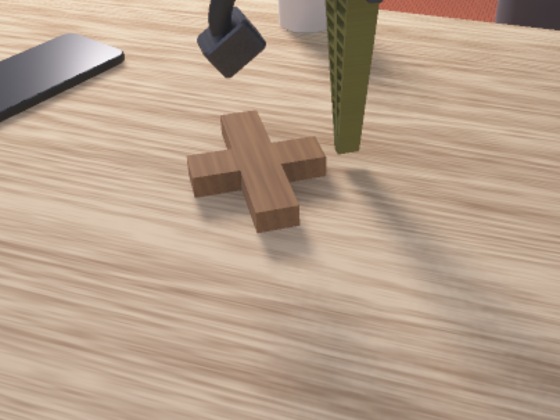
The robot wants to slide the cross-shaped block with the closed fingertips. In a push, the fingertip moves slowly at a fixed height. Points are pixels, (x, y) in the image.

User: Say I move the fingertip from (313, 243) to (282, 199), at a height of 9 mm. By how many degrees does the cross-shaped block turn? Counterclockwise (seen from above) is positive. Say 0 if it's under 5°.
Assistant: 0
